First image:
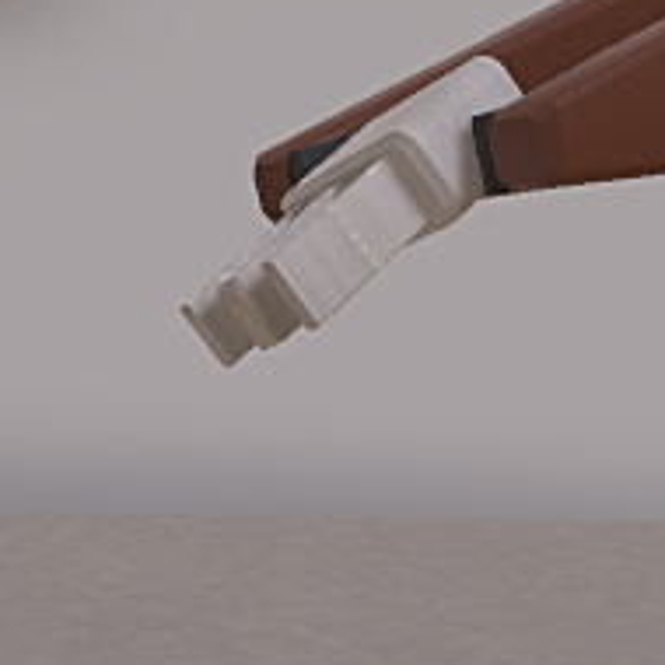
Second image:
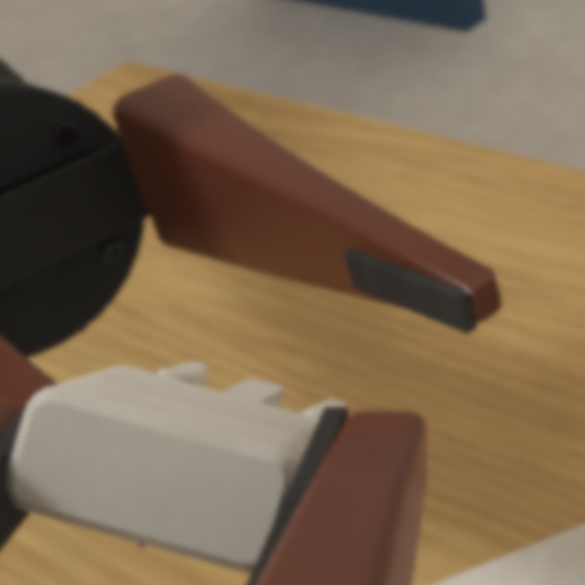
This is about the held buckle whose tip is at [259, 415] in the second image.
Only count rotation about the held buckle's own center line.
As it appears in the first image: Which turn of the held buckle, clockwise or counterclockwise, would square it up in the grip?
Clockwise
